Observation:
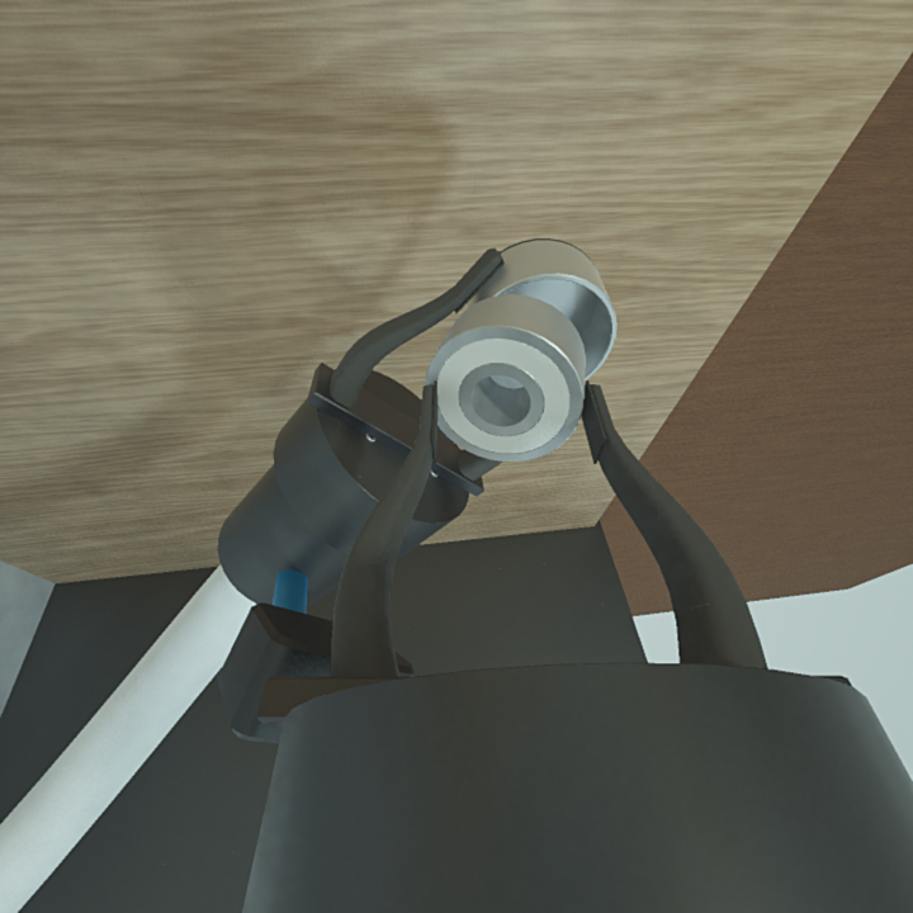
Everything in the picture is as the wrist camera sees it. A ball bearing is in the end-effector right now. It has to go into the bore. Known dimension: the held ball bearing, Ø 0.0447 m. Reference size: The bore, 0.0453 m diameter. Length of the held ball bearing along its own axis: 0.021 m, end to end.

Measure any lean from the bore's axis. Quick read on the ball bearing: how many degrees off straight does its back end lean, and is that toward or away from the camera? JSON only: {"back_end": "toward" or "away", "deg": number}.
{"back_end": "toward", "deg": 12}

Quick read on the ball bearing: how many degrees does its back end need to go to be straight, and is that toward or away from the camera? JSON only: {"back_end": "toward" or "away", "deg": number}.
{"back_end": "away", "deg": 12}

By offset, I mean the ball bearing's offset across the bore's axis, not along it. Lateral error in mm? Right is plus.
-10.3 mm

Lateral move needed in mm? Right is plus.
10.3 mm

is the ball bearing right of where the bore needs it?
no

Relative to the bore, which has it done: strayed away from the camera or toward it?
toward

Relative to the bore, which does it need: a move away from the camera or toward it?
away

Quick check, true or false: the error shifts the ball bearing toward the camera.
True

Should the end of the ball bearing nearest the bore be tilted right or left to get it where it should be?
left

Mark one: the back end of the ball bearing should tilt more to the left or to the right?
right
